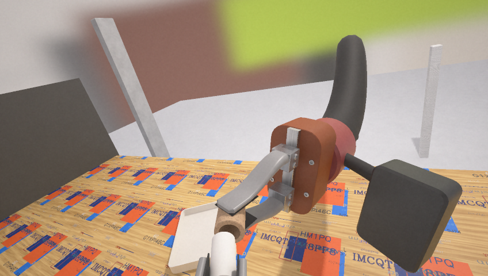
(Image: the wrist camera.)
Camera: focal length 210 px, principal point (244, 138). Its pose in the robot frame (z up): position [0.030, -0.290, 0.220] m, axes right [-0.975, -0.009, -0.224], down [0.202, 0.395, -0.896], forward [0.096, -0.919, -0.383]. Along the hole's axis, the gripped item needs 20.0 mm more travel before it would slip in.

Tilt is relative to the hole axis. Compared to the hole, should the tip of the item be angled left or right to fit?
Right.
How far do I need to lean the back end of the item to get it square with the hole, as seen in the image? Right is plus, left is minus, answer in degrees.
-6°
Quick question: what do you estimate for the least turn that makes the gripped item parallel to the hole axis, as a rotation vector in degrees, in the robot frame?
[2, 0, -5]
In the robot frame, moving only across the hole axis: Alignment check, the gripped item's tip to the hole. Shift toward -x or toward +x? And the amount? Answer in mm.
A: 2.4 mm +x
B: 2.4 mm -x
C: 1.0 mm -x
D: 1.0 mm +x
A
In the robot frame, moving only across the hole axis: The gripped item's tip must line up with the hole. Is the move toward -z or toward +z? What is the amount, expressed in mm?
15.2 mm -z
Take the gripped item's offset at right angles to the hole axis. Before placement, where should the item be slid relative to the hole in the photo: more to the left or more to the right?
It should be slid more to the right.
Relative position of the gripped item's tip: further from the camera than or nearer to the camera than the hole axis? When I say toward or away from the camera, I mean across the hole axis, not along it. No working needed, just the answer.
nearer
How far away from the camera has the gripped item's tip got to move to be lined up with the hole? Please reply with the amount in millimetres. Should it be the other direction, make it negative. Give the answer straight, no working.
+15.1
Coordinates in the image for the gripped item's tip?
(223, 240)
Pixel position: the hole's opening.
(229, 232)
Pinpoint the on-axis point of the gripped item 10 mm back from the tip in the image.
(223, 258)
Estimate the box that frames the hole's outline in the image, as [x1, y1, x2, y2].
[218, 224, 240, 241]
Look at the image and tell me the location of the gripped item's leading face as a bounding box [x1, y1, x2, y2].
[211, 231, 234, 248]
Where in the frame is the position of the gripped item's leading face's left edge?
(211, 240)
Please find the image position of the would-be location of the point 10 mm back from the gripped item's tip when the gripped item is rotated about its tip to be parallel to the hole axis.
(221, 258)
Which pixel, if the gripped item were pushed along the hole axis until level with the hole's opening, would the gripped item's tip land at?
(227, 213)
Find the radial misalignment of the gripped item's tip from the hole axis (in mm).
15.4
